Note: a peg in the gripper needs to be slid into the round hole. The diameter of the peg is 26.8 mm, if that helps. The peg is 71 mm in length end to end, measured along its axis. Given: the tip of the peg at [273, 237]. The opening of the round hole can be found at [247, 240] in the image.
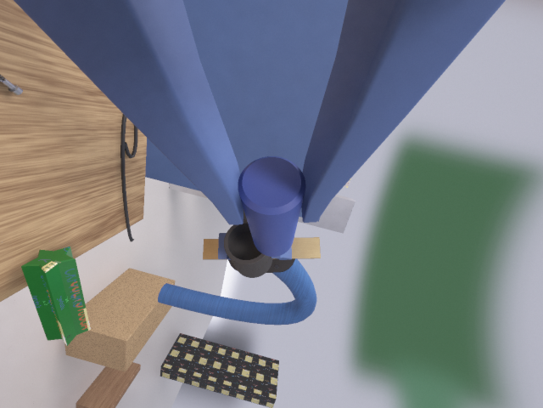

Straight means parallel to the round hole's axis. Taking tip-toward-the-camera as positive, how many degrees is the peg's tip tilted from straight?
-4 degrees

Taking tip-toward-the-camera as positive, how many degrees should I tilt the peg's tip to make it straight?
4 degrees

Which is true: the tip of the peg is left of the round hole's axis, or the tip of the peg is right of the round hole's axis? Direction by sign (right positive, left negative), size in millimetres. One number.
+18

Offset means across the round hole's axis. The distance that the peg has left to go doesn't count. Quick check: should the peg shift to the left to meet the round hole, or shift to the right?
It should shift to the left.

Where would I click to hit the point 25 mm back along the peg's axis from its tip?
[272, 223]

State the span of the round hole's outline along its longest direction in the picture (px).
40

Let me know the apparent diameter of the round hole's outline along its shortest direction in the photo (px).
37

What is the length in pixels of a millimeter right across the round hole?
1.5

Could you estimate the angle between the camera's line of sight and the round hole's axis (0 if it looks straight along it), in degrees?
22

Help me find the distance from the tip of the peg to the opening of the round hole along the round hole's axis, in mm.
5

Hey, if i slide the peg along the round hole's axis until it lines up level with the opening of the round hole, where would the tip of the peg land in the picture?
[273, 239]
